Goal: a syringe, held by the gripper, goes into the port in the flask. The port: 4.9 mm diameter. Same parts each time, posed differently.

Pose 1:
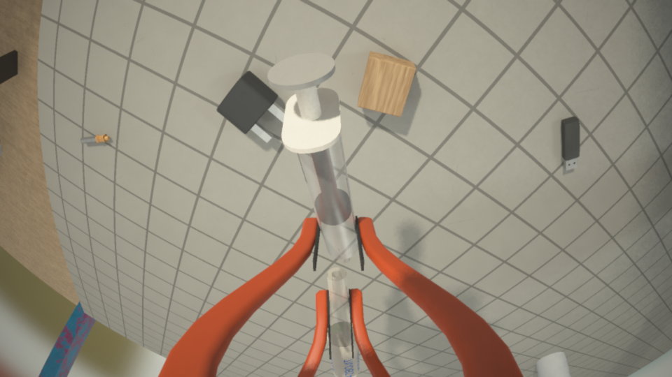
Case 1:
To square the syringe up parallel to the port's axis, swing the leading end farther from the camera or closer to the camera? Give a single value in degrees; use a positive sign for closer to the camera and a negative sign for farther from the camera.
19
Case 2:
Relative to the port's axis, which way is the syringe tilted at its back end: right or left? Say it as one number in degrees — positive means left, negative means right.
5
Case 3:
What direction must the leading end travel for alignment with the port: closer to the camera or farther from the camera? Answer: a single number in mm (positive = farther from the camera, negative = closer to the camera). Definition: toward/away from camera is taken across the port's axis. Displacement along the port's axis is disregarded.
-0.4

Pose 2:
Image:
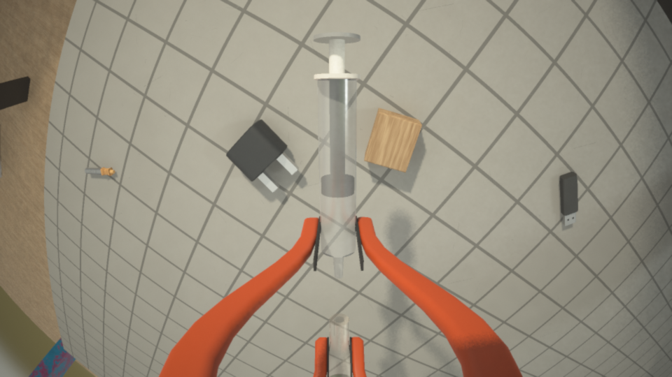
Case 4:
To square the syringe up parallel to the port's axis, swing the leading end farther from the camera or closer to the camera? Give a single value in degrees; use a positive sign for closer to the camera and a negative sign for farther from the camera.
0
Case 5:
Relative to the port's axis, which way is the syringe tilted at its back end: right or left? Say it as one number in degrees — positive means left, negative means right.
0
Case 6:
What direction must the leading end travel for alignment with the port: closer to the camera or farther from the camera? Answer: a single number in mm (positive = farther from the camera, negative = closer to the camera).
0.0

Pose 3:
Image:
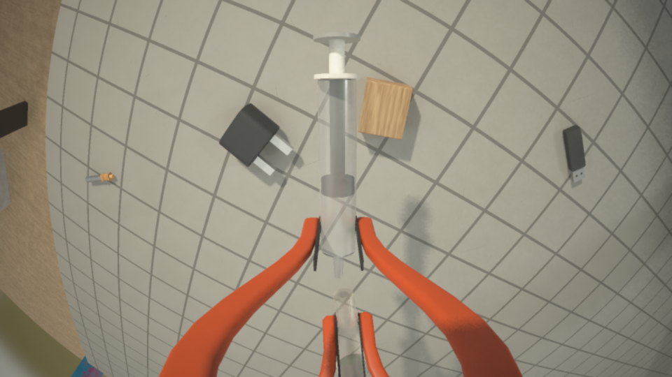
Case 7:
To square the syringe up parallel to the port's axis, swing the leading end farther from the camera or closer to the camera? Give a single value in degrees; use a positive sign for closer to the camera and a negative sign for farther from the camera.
-2
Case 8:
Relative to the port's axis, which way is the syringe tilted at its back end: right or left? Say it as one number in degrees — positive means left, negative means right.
-6
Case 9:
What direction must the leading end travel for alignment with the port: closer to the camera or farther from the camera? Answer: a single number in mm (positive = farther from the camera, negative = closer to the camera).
0.4

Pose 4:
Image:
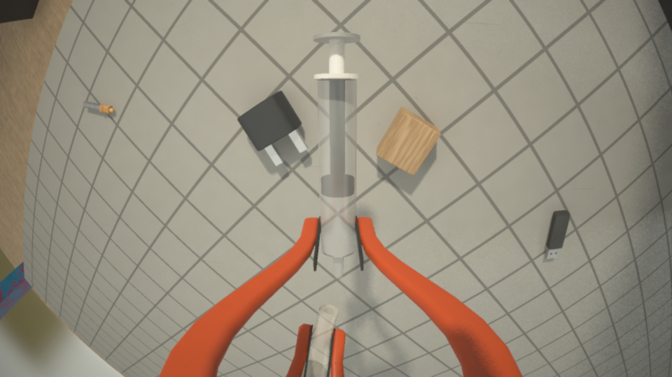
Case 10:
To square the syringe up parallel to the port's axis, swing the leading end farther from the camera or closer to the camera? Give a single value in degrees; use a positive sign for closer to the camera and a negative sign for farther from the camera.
-2
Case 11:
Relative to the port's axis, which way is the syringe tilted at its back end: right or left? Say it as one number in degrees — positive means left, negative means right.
13
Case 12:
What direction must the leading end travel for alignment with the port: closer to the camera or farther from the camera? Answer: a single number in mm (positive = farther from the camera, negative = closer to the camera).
1.9

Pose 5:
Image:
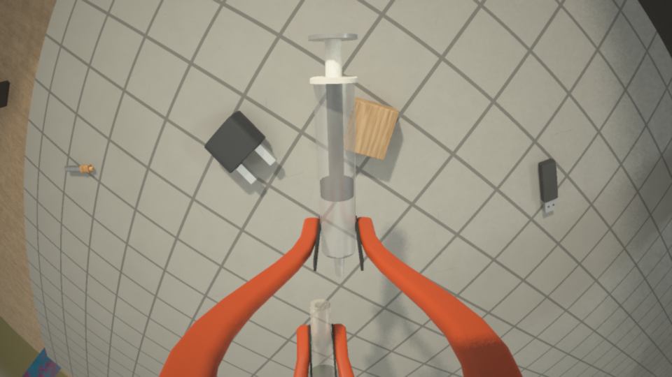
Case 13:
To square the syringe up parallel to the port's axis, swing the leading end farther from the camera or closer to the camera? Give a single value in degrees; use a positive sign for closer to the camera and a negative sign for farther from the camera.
6
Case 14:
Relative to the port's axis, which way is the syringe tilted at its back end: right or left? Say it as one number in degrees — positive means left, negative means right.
1
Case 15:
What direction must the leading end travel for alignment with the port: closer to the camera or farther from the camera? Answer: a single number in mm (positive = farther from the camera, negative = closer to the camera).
-0.4

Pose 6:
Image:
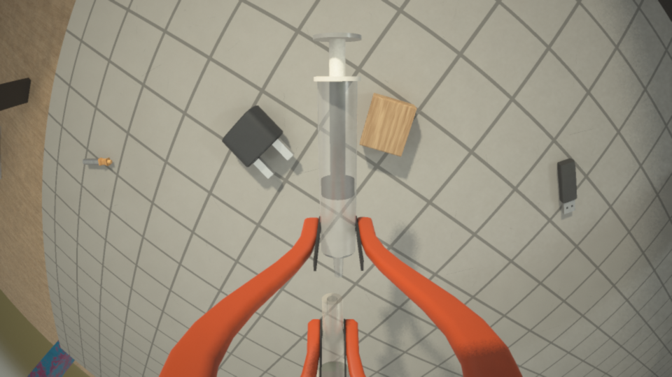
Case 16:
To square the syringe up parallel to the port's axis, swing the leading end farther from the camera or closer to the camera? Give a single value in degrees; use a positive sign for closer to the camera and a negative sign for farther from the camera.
4
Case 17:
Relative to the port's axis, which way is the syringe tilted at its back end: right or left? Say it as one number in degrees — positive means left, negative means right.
0
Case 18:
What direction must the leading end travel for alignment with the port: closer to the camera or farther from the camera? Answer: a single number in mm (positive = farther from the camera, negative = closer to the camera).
0.1

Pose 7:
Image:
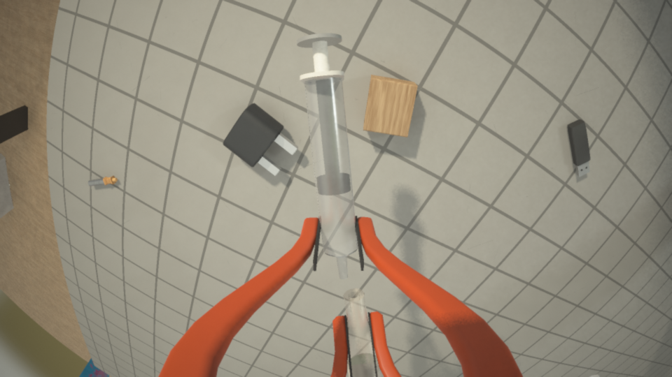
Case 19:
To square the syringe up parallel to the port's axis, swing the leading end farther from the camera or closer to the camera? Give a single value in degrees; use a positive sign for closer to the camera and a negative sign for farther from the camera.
-6
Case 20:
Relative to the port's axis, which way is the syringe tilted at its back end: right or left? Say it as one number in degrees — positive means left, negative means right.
-3
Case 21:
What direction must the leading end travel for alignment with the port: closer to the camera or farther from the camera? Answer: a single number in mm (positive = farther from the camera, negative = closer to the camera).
0.9

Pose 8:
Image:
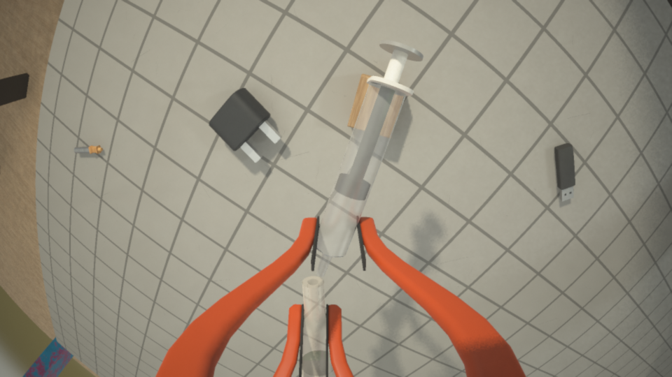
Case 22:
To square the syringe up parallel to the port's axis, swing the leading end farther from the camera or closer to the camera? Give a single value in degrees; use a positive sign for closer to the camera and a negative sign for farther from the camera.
0
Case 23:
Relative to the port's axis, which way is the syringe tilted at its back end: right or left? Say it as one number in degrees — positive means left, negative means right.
-19
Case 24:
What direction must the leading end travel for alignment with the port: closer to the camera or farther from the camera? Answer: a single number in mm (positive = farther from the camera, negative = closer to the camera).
-0.5
